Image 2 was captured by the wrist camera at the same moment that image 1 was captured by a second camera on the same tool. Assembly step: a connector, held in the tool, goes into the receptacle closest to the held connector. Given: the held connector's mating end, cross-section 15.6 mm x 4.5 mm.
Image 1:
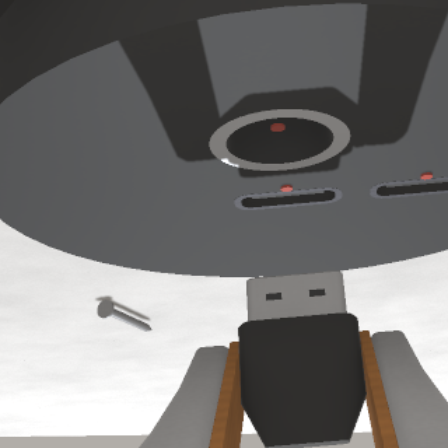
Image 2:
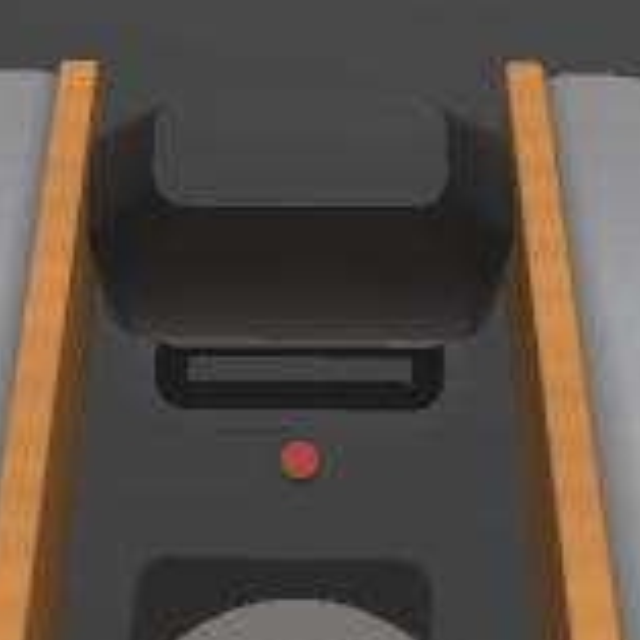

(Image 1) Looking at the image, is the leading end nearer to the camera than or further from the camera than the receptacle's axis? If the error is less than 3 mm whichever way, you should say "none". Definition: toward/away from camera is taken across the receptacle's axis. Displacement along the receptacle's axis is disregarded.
none
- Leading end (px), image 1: [294, 277]
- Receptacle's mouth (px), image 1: [288, 198]
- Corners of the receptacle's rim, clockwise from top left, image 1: [239, 197], [335, 189], [335, 200], [242, 208]
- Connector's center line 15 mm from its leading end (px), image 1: [302, 376]
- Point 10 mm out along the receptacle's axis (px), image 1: [292, 256]
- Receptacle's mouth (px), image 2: [299, 365]
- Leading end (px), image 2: [300, 304]
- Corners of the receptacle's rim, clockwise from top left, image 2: [156, 320], [443, 323], [445, 411], [154, 408]
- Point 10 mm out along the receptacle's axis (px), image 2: [300, 319]
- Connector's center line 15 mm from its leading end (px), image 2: [300, 217]
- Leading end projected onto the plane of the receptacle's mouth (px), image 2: [299, 368]
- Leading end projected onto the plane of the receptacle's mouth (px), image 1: [288, 198]
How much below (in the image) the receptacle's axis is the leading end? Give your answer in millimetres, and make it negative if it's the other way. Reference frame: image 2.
0.1
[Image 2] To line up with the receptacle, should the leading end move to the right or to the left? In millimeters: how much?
0.0 mm
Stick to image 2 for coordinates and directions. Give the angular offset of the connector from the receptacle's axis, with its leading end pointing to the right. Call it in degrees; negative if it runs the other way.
0
